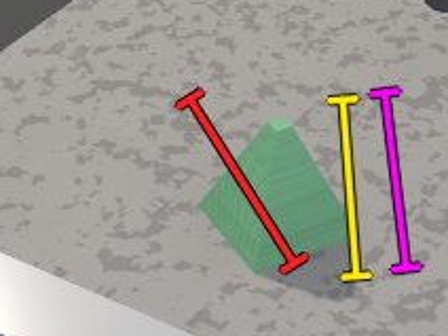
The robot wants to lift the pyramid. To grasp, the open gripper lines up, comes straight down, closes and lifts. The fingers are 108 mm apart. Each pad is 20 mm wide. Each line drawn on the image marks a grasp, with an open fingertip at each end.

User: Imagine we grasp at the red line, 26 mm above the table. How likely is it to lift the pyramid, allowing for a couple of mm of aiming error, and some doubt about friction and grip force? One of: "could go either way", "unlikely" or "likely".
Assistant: likely
